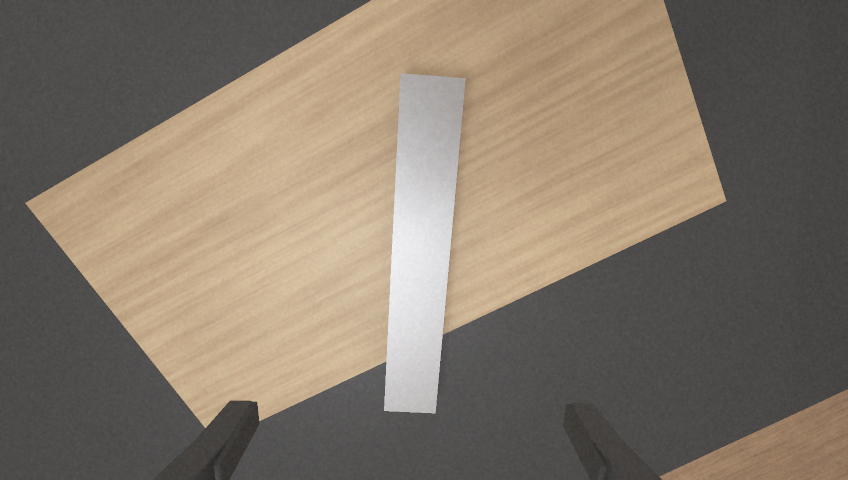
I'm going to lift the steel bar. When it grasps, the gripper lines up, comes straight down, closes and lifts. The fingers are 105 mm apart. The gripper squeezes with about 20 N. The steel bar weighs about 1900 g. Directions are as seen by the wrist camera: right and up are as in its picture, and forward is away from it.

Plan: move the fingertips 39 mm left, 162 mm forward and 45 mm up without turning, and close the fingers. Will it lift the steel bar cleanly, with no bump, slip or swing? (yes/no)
no

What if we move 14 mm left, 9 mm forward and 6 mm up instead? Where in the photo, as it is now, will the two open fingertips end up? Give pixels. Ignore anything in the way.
(230, 384) and (516, 387)
